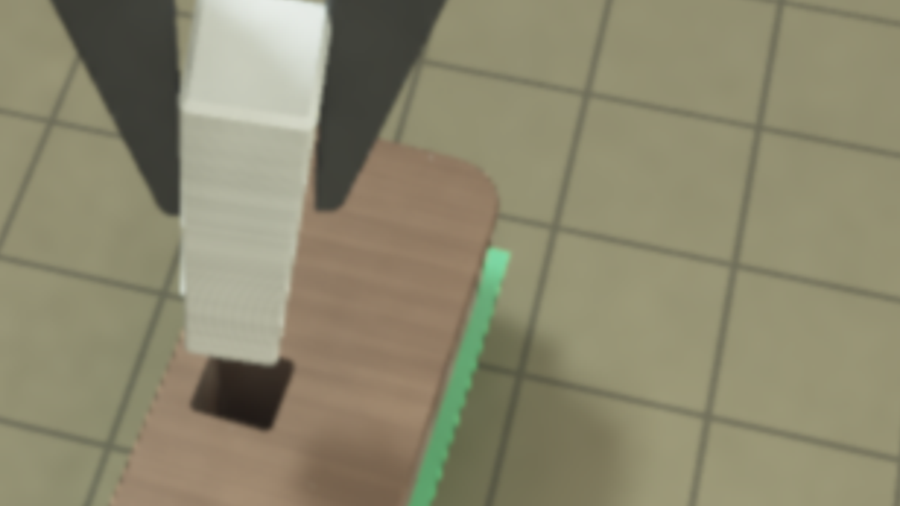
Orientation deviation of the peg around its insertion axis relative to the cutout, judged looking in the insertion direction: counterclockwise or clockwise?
counterclockwise
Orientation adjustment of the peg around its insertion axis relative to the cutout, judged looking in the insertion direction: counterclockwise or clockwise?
clockwise
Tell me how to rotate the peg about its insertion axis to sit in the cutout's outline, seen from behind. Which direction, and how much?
Clockwise, 10 degrees
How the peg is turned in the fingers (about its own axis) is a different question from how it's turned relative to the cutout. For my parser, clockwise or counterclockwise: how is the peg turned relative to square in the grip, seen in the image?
clockwise
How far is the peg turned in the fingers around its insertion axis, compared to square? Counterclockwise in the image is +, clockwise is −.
-10°
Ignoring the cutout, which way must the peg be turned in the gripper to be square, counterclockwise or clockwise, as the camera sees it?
It must be turned counterclockwise in the gripper.
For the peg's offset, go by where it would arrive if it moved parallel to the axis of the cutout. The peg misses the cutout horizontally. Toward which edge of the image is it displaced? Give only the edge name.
left
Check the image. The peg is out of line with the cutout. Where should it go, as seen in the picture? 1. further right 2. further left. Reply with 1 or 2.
1
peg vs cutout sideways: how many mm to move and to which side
0.7 mm, right
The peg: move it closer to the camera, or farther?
Farther
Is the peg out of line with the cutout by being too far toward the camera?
Yes
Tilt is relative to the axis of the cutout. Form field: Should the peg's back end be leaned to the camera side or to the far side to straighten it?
The back end should be leaned 12° to the far side.
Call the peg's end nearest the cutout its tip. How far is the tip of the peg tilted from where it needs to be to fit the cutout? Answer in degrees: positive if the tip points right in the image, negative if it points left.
-2°
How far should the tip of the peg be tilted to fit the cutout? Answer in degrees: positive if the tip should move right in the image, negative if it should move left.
+2°
